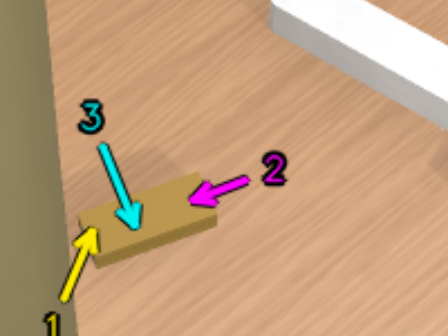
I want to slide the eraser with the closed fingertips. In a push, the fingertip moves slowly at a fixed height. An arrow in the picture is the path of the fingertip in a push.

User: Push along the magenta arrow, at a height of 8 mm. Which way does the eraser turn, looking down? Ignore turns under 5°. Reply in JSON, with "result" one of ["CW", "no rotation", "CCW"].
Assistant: {"result": "no rotation"}
